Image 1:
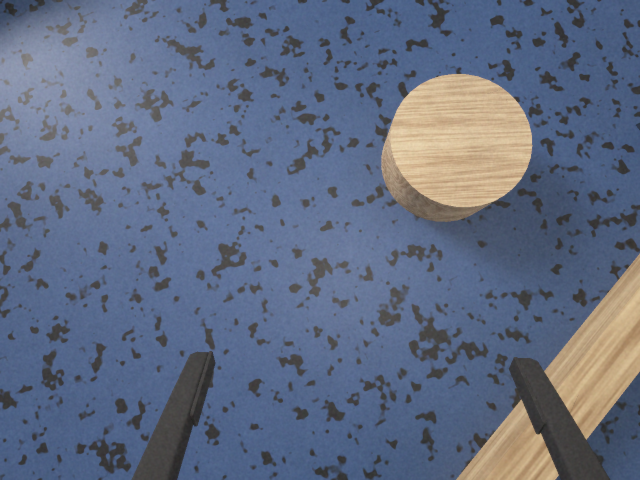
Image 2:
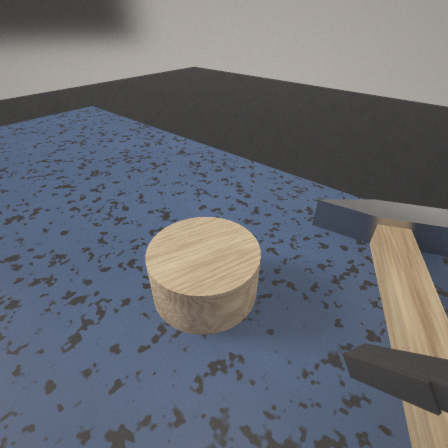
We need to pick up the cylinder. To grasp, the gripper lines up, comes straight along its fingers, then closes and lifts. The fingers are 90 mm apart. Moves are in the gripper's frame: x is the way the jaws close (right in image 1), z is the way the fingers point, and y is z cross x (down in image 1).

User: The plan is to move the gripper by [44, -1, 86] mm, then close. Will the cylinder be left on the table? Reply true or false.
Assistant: true

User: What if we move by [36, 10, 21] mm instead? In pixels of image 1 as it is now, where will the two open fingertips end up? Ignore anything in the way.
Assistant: [332, 327] and [585, 332]

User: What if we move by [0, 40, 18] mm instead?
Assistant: [241, 383] and [466, 387]

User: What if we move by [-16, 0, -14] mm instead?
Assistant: [147, 396] and [471, 403]
